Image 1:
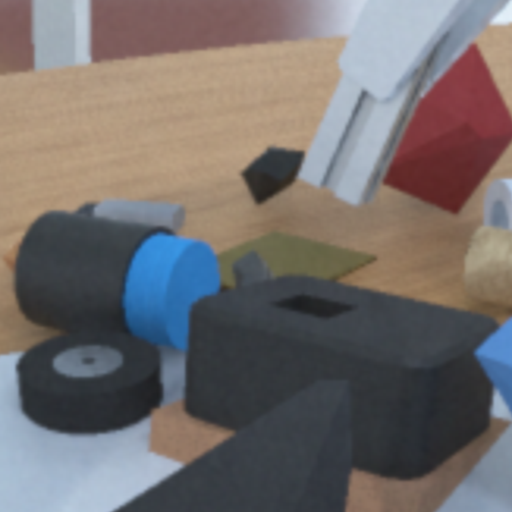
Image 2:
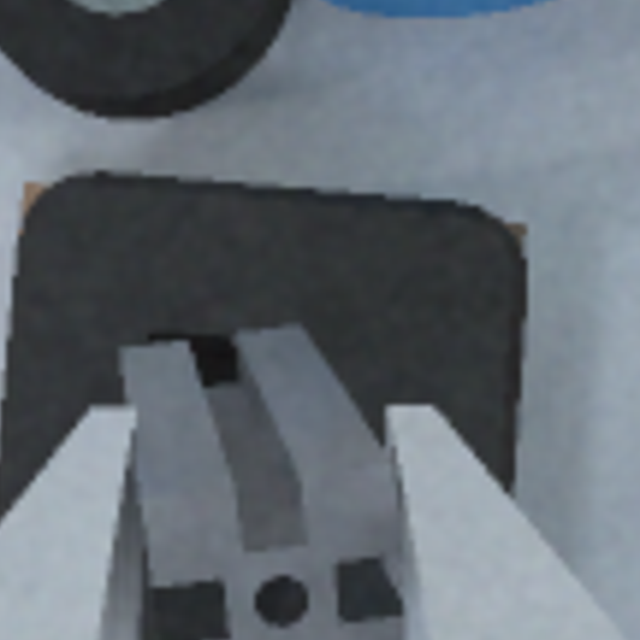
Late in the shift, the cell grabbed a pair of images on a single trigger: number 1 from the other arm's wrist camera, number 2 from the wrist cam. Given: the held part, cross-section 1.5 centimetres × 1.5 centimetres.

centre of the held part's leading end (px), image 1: (336, 189)
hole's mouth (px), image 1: (314, 305)
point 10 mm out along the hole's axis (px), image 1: (318, 264)
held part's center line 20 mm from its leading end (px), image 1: (371, 109)
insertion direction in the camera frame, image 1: [-0.12, 0.98, 0.18]
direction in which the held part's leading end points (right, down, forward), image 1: [-0.42, 0.89, 0.19]
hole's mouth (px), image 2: (224, 417)
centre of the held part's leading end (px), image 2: (221, 424)
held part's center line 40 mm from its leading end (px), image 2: (270, 568)
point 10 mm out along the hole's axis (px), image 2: (224, 409)
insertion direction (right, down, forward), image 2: [-0.02, 0.09, 1.00]
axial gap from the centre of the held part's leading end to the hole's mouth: 28.0 mm
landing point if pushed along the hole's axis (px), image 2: (222, 444)
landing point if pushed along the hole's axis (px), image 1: (323, 308)
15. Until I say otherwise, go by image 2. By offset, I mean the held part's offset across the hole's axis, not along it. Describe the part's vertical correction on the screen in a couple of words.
Move it up
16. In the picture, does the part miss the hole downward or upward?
It misses downward in the picture.
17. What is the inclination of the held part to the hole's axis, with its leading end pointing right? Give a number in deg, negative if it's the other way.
-5
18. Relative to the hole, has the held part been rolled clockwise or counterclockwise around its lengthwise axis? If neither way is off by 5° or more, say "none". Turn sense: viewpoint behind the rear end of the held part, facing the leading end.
counterclockwise
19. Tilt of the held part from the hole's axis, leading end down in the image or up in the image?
up
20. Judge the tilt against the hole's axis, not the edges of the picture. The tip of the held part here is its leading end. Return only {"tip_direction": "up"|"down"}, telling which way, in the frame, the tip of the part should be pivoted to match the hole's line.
{"tip_direction": "down"}
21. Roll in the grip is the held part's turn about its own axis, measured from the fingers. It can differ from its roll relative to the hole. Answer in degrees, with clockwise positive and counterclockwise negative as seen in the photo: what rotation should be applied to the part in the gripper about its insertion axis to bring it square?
+6°
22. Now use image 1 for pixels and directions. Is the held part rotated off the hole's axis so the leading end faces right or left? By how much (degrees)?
left, 18°
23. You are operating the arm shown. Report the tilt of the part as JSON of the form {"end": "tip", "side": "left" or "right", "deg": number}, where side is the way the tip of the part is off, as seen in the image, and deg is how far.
{"end": "tip", "side": "left", "deg": 18}
